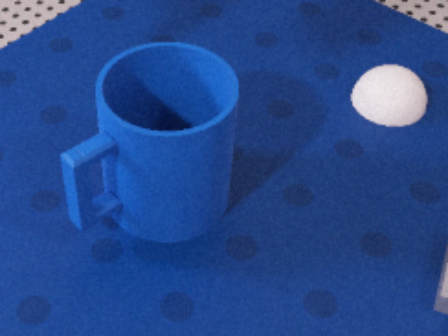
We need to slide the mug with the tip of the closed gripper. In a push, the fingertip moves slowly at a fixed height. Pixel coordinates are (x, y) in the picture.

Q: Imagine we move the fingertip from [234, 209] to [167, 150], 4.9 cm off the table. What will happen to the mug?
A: It slides along with almost no turn.
